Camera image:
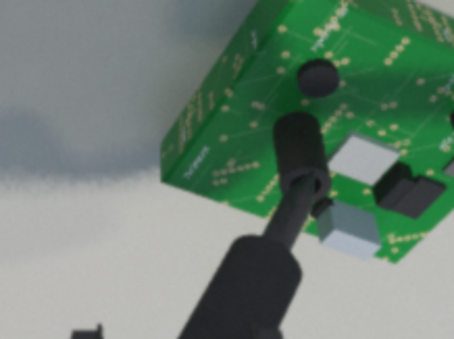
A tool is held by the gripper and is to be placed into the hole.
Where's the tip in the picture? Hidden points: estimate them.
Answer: [313, 171]
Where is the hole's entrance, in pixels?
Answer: [305, 185]
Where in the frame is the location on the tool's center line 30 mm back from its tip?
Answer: [240, 311]
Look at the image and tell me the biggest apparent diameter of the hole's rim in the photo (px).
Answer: 32 px
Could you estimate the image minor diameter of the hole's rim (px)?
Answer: 21 px
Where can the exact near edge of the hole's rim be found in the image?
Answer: [303, 174]
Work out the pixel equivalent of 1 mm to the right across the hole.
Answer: 5.9
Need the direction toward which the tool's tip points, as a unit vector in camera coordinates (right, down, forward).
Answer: [0.45, -0.55, 0.70]
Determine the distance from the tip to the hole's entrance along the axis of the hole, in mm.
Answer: 3.6 mm
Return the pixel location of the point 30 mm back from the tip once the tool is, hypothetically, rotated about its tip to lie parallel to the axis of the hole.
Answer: [341, 332]
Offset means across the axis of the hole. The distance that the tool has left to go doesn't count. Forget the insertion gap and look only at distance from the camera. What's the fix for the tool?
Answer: Move it away from the camera.
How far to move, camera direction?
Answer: 7.0 mm away from the camera.
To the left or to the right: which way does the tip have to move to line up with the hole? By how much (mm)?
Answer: Left, 1.7 mm
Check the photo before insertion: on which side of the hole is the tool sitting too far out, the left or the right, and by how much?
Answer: The right, 1.7 mm
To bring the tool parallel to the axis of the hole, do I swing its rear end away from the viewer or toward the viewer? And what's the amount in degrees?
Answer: Away, 6°
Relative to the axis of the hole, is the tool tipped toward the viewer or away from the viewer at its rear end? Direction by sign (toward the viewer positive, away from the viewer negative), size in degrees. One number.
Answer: 6
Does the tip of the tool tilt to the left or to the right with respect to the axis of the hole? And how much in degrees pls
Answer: Right, 26°
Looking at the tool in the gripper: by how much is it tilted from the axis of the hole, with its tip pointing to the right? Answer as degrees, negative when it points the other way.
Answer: 26
